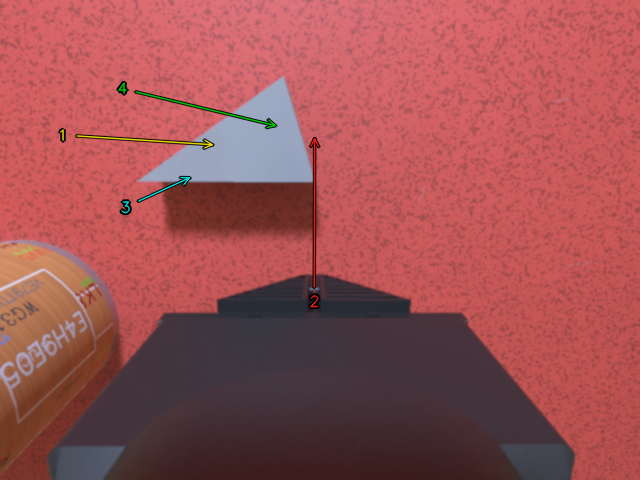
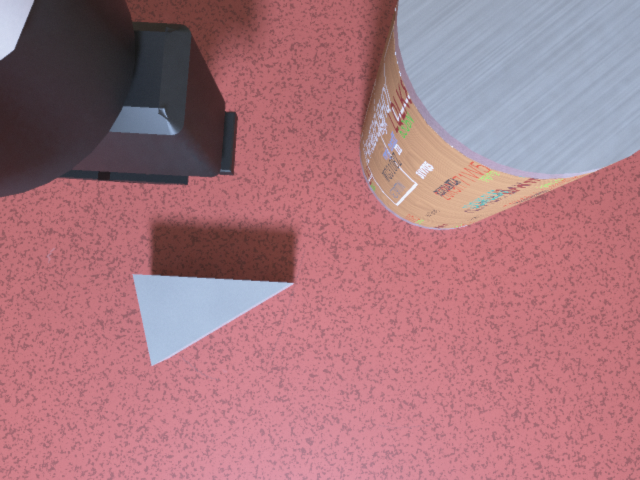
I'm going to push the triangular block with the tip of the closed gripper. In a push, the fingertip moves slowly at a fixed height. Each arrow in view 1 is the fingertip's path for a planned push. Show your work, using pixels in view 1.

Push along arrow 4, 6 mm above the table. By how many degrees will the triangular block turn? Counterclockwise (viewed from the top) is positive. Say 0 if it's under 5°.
Center of mass: (249, 147)
Path: (135, 91) to (275, 125)
Looking along the push, its line passes 10 mm left of the center of mass.
Pushing on the left turns it clockwise.
Answer: -31
